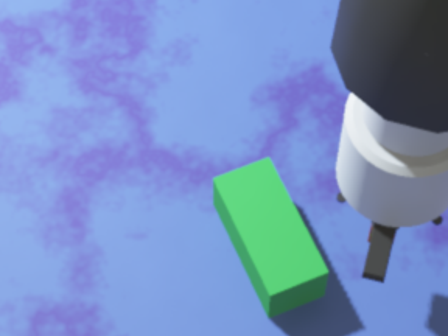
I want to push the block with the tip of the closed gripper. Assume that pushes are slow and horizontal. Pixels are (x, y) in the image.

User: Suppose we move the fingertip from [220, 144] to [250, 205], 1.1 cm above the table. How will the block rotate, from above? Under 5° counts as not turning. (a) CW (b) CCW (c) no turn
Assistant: c

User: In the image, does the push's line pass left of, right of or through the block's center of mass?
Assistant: Through it

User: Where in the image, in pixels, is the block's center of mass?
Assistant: [268, 237]
